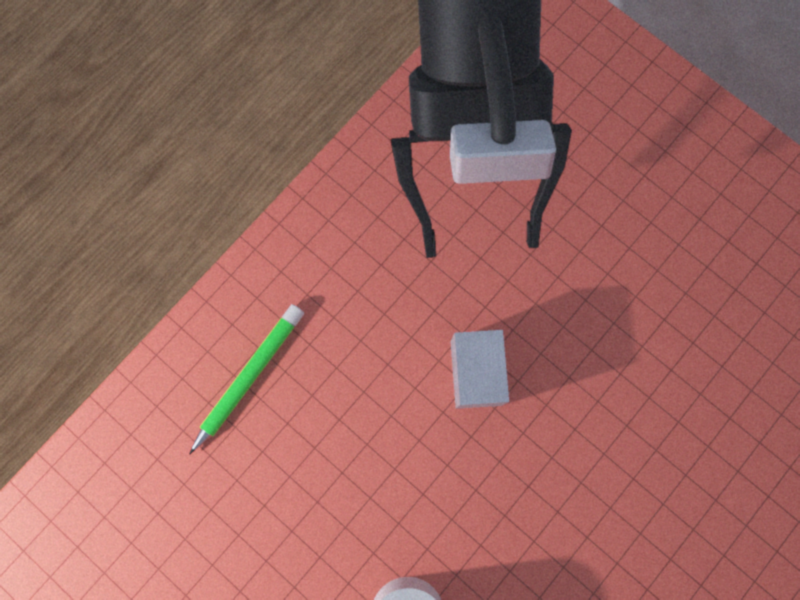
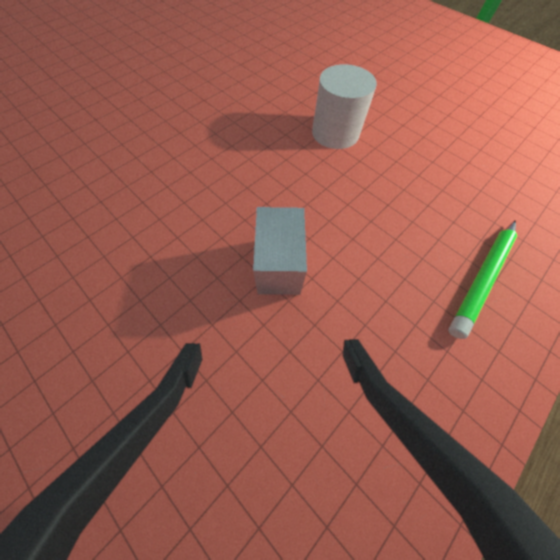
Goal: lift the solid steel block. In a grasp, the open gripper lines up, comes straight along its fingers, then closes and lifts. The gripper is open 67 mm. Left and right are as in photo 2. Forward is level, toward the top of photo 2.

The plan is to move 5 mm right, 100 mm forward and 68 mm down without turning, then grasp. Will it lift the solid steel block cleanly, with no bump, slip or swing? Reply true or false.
true

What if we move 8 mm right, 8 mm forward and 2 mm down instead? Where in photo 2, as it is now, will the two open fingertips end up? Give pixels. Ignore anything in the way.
(221, 335) and (356, 332)

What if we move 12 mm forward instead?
(205, 325) and (340, 322)
